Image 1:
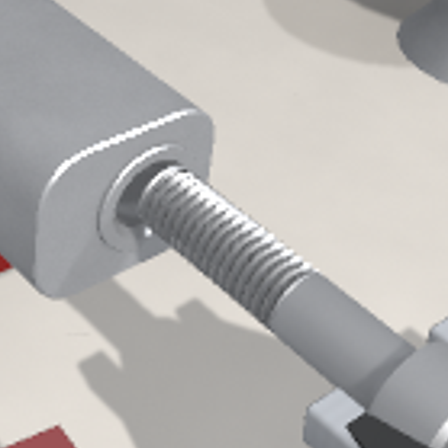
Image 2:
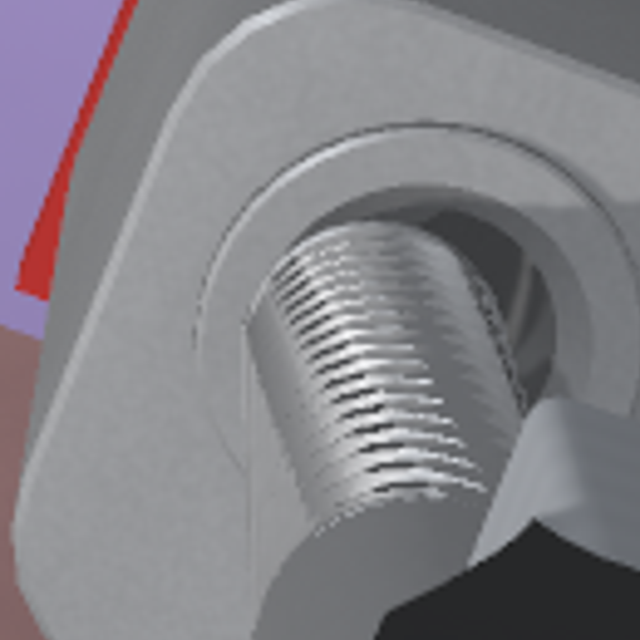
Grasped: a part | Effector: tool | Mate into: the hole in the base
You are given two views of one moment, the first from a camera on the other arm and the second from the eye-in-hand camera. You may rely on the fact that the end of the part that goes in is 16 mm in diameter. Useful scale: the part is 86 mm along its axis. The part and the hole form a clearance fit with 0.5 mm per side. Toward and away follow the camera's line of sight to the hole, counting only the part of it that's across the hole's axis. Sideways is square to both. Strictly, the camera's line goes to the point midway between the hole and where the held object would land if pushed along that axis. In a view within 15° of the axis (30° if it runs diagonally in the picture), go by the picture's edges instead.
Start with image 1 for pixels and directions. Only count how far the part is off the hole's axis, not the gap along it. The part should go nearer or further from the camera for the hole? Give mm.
Further, 2.5 mm.
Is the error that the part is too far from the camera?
No
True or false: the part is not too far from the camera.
True
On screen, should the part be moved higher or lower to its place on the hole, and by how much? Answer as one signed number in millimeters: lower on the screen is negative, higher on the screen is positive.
-2.8 mm
